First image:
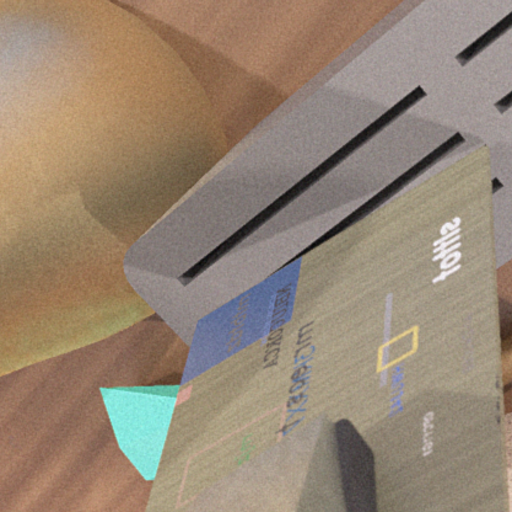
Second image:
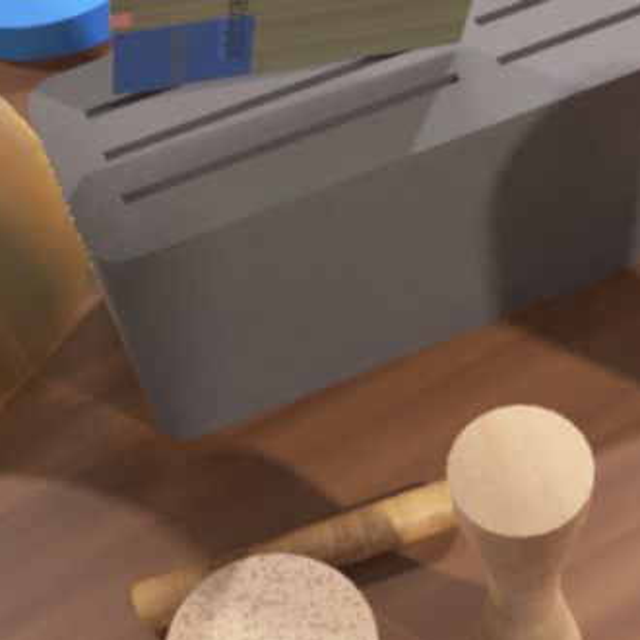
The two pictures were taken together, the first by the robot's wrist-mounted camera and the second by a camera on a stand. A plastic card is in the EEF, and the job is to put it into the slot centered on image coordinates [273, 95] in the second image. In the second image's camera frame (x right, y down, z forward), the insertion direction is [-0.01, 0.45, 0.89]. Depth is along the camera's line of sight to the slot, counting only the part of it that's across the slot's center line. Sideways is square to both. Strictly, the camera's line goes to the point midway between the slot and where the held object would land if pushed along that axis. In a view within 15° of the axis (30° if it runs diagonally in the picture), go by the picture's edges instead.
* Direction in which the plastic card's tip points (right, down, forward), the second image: [-0.21, 0.30, 0.93]
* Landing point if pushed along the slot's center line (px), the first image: x=348, y=222
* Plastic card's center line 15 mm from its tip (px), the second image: x=298, y=13
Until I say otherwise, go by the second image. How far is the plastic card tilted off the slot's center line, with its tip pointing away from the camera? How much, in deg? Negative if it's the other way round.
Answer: 11
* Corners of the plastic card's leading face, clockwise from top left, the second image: x=121, y=89, x=449, y=39, x=451, y=44, x=123, y=95
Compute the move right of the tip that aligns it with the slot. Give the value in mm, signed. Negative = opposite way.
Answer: -3.5
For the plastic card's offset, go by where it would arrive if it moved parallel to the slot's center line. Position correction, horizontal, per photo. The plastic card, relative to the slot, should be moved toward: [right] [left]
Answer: Left
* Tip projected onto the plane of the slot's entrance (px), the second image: x=294, y=88
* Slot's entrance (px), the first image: x=332, y=234
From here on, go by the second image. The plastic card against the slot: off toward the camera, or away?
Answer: away
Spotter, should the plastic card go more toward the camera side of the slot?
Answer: Yes
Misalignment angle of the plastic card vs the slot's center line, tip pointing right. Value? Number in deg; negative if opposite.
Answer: -9
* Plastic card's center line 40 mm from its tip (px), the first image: x=316, y=399
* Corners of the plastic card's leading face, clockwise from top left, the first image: x=205, y=314, x=478, y=147, x=481, y=152, x=208, y=318
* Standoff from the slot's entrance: 5.2 mm
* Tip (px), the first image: x=338, y=236
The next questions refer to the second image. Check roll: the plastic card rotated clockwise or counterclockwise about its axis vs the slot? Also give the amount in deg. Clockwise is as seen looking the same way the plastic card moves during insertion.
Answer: Clockwise, 8 deg
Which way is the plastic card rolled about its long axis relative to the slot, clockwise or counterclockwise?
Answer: Clockwise
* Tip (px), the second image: x=290, y=66
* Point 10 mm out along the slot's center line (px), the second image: x=264, y=53
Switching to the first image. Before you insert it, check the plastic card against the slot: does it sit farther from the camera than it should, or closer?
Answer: Closer
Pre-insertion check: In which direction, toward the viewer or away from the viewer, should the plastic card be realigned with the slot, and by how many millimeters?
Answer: Away from the viewer, 3.5 mm
